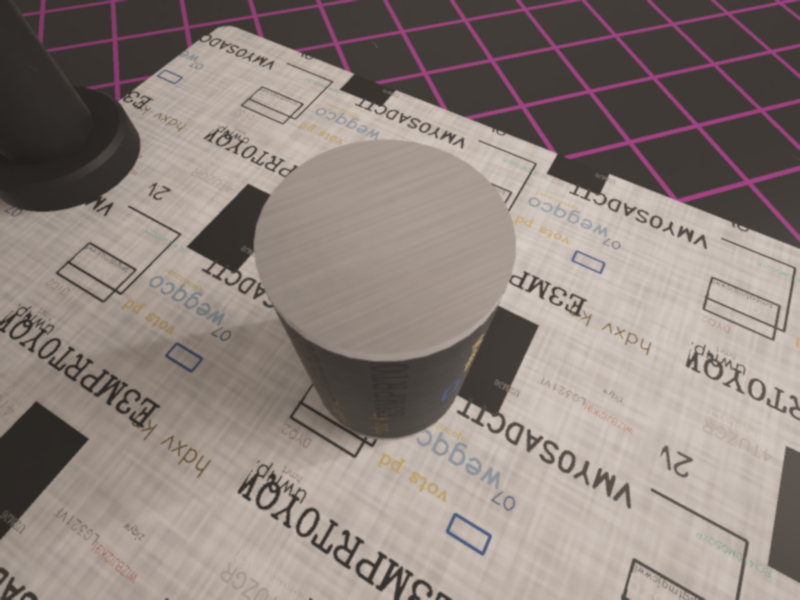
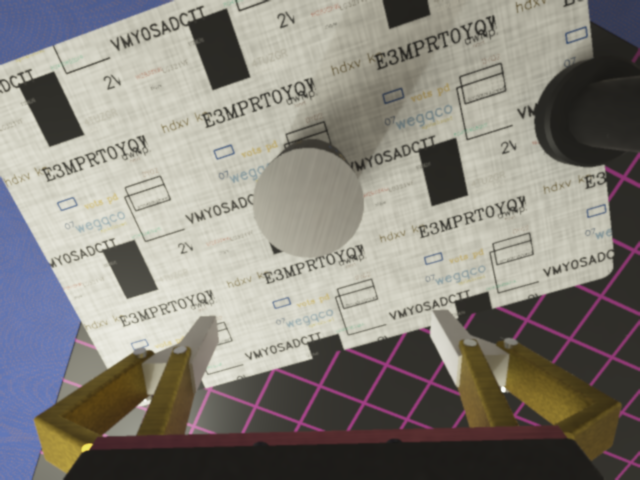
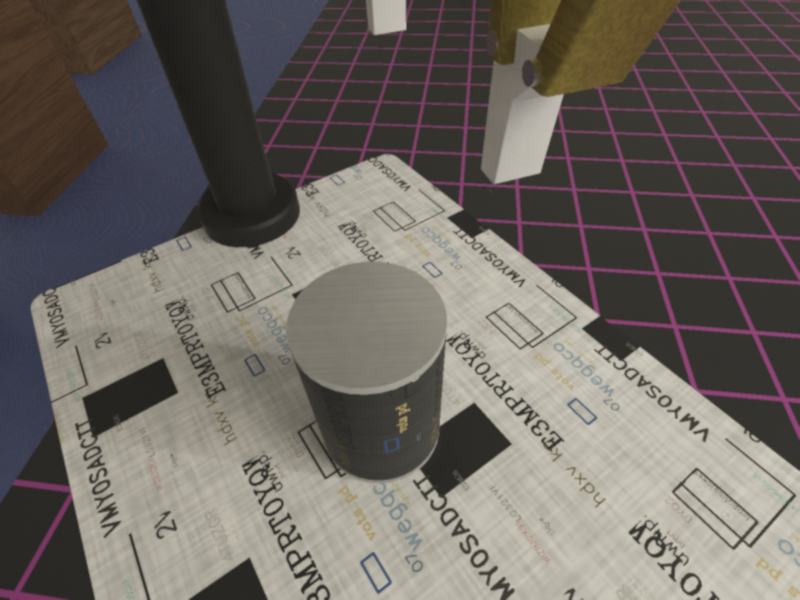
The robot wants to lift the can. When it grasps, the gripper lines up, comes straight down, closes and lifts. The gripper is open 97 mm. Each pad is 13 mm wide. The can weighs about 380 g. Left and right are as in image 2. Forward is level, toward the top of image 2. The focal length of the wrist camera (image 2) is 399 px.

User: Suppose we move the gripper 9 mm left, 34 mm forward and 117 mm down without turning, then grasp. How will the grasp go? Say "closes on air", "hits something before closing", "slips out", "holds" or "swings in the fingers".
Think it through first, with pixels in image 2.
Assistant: Open fingertips: [241, 202] and [377, 198]
Their height above the table: 91 mm
Way in: clear.
The fingers overlap it by 19 mm from their tips.
Width at the pads: 73 mm
Once gripped, the pads press on it head-on.
Weight: about 380 g
Center of mass: [310, 190], 1 mm horizontally from the middle of where it's gripped
The pads can hold that.
Answer: holds
